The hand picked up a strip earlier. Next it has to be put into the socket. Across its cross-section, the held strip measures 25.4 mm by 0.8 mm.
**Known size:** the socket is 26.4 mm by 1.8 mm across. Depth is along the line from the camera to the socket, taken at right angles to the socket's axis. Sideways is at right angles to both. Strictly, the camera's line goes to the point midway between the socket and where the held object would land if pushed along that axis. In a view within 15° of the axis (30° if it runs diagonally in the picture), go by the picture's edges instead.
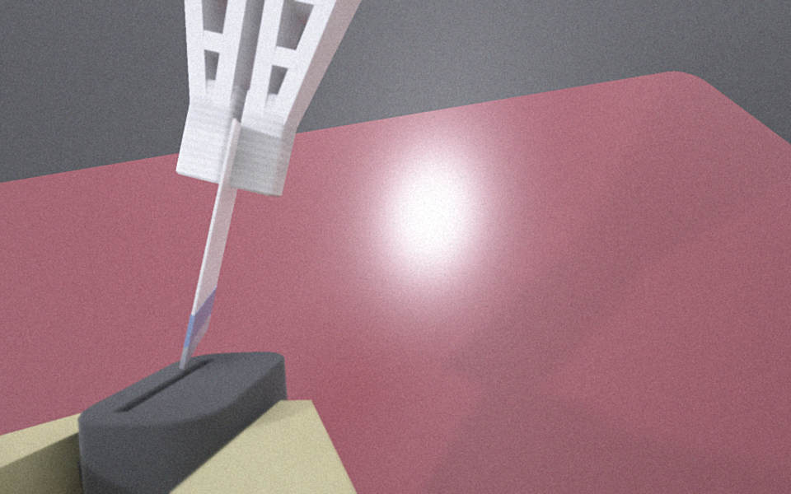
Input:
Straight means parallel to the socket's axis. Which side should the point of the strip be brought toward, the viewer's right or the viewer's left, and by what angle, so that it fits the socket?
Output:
The viewer's right, 14°

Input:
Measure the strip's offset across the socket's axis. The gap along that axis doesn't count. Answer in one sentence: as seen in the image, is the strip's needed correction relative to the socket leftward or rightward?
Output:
Its needed correction is leftward.

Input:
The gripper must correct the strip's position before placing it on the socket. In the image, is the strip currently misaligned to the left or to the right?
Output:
To the right

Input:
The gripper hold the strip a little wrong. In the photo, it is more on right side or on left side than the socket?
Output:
Right side

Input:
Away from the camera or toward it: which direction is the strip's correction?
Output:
Toward the camera.

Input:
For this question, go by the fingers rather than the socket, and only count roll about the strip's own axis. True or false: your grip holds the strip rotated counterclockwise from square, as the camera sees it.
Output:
True

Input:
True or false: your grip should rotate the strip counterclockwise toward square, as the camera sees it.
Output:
False

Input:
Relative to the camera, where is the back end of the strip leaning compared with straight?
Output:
Toward the camera

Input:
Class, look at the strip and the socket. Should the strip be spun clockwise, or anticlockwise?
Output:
clockwise

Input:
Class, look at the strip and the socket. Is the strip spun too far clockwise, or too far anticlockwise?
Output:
anticlockwise

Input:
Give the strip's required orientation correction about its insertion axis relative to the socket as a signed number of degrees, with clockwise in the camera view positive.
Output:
17°
